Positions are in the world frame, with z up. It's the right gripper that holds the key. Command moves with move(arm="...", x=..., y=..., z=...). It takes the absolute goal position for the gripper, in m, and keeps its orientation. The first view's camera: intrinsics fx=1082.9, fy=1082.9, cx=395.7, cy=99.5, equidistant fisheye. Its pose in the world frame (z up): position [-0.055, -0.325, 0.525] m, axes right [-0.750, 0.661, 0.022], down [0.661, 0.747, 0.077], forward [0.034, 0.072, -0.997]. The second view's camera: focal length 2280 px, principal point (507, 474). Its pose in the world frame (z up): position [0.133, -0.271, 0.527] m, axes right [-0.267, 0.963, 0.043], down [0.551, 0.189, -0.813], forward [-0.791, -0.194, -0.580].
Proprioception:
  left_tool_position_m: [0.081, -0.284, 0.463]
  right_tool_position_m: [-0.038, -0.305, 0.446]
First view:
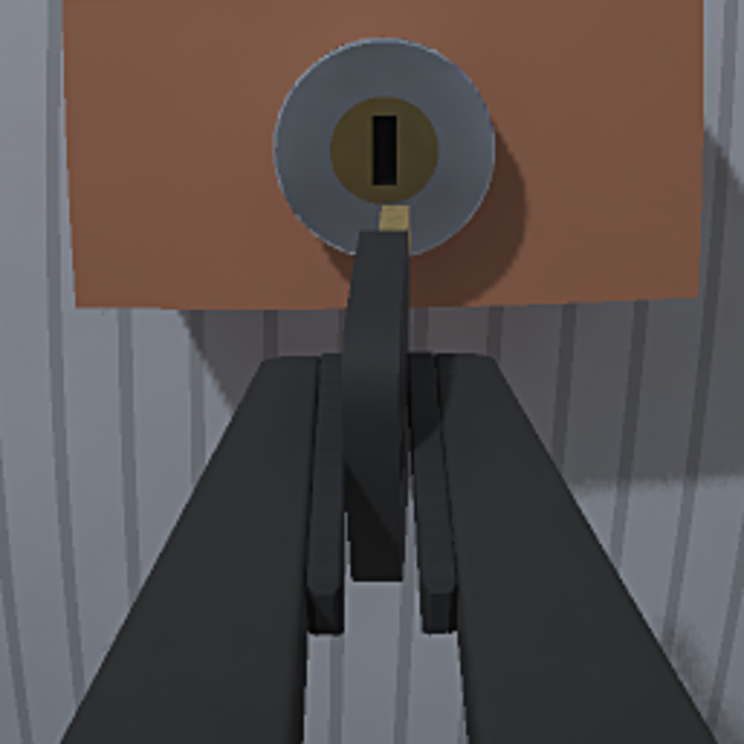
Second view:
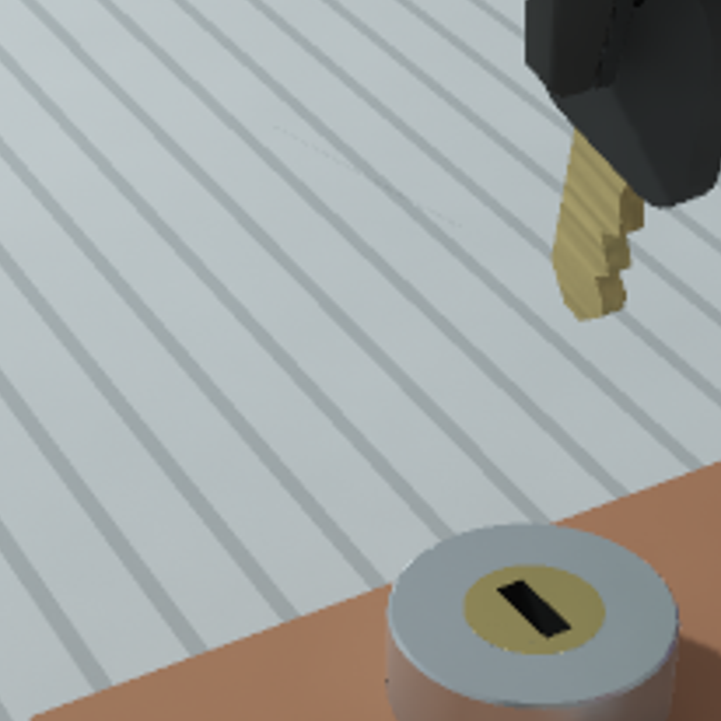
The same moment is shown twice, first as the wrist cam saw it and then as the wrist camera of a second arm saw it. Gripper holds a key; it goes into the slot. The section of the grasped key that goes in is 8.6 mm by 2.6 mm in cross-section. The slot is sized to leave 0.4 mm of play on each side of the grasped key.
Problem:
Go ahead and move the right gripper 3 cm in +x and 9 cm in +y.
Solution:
move(arm="right", x=-0.008, y=-0.215, z=0.446)
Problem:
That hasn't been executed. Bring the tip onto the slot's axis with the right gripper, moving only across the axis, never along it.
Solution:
move(arm="right", x=-0.040, y=-0.308, z=0.446)
